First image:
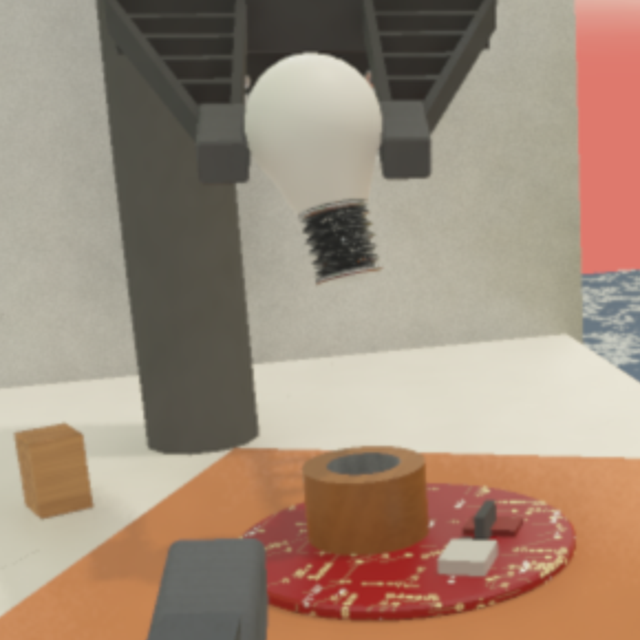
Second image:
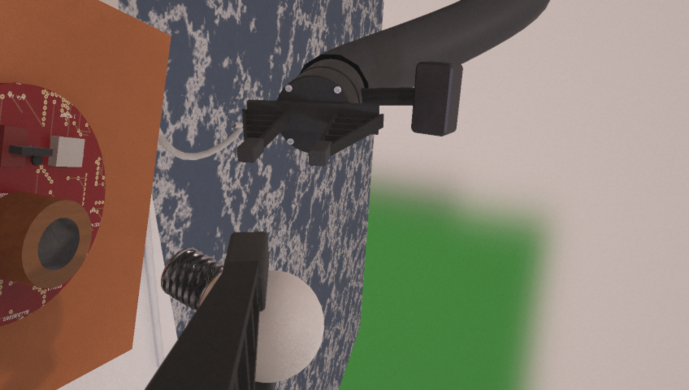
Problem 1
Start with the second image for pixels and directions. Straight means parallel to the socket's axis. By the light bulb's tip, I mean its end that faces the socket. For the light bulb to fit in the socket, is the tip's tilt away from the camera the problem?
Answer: Yes

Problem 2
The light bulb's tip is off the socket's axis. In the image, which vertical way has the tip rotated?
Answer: Up

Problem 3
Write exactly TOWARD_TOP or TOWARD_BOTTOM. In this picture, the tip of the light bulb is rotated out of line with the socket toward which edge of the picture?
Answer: TOWARD_TOP

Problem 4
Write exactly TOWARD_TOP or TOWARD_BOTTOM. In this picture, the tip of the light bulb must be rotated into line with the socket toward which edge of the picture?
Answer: TOWARD_BOTTOM
